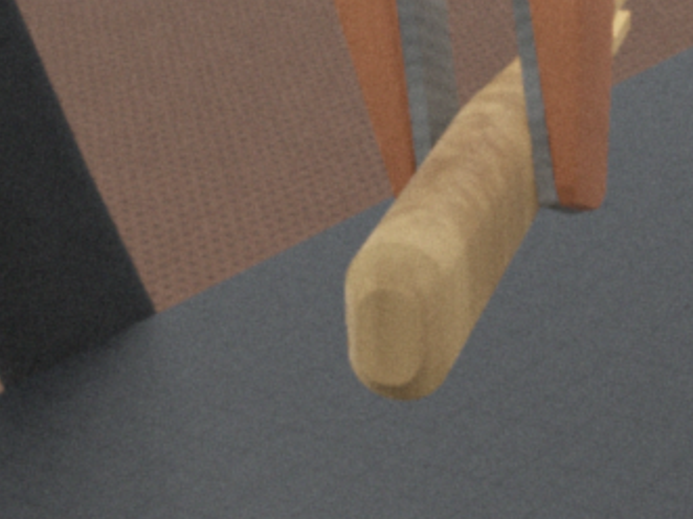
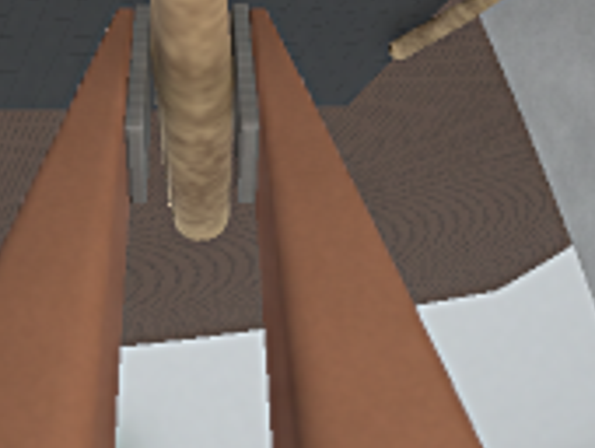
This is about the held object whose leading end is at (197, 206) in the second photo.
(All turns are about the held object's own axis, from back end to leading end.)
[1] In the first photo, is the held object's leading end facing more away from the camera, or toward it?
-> toward

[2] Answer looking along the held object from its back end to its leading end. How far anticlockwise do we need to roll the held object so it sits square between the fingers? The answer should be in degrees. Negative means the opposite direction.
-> -12

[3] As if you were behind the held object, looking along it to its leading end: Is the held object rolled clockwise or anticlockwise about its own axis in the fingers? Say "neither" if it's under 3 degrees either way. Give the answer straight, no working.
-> anticlockwise

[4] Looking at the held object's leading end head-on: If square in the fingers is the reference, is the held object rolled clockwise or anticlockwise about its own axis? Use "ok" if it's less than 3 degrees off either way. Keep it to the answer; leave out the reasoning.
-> clockwise

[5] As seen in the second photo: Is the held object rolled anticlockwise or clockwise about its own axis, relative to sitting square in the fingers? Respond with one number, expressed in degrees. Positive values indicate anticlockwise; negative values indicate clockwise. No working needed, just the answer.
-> 12
